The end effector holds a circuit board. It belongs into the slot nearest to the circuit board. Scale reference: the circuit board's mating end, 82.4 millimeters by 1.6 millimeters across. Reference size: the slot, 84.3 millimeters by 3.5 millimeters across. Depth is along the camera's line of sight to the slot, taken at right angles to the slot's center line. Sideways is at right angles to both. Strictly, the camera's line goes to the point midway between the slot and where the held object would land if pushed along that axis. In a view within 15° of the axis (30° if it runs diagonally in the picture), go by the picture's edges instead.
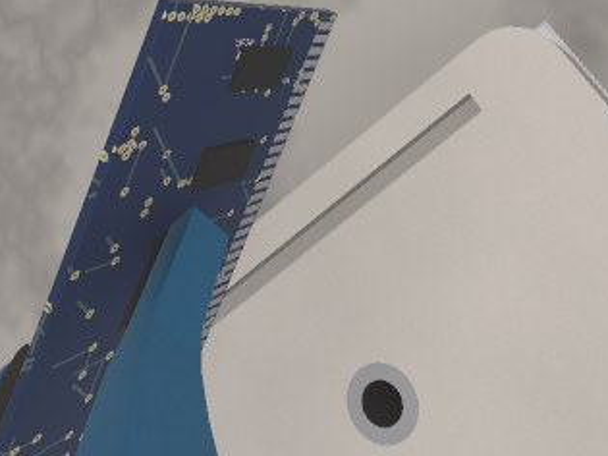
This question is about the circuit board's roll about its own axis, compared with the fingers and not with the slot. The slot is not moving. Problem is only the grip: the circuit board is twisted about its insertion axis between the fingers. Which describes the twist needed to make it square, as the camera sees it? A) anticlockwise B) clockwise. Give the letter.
B

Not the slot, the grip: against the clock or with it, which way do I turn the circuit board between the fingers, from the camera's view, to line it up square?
with

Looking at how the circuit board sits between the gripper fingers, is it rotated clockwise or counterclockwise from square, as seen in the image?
Counterclockwise

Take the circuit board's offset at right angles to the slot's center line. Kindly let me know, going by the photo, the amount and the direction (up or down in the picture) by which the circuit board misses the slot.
Up, 2.8 mm

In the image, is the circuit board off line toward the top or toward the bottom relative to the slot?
Toward the top

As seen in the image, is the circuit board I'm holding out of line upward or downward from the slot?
upward

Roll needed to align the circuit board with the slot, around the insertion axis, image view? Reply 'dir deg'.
cw 26.0

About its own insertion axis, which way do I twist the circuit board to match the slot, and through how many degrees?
Clockwise, through 26.0 degrees.

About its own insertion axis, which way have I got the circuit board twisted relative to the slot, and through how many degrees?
Counterclockwise, through 26.0 degrees.

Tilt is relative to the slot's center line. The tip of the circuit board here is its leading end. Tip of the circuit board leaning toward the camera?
Yes

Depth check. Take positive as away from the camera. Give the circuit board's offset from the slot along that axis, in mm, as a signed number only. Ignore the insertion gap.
+0.7
